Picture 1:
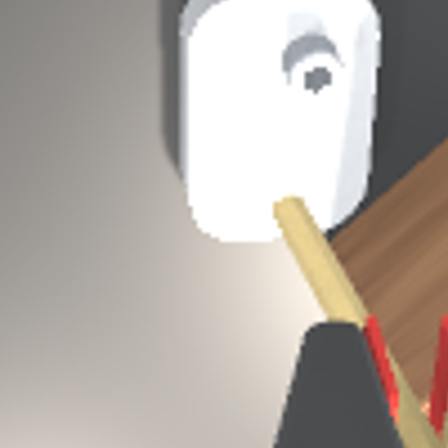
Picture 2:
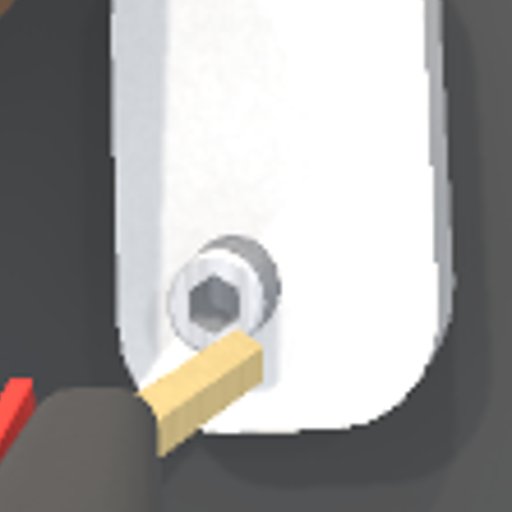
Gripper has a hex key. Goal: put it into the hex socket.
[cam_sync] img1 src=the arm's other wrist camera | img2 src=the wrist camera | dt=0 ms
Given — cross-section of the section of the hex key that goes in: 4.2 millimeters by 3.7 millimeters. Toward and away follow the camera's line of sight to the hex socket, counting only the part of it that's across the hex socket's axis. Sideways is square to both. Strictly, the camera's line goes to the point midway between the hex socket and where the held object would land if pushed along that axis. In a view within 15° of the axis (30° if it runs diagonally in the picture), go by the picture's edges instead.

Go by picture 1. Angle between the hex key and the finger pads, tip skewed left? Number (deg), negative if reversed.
14

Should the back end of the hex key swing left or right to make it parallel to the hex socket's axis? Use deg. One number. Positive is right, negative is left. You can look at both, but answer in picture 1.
-6

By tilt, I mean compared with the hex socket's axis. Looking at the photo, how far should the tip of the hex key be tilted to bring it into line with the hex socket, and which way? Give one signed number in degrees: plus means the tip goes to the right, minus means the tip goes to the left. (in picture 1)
6°

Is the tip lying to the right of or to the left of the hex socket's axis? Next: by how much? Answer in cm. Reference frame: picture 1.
0.93 cm left

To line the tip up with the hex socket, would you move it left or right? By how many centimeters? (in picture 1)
0.93 cm right

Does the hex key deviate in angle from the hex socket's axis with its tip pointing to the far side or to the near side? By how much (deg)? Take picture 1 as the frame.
4 degrees to the near side

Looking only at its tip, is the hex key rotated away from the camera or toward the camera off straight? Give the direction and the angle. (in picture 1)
Toward the camera, 4°
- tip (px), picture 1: (286, 206)
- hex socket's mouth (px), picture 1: (317, 79)
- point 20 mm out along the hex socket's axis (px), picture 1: (353, 163)
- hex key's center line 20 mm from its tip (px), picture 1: (344, 310)
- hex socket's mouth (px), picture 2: (214, 304)
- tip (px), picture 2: (238, 361)
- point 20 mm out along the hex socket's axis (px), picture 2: (126, 388)
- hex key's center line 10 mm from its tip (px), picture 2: (171, 408)
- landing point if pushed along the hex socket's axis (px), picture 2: (326, 265)
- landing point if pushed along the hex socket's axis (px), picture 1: (250, 102)
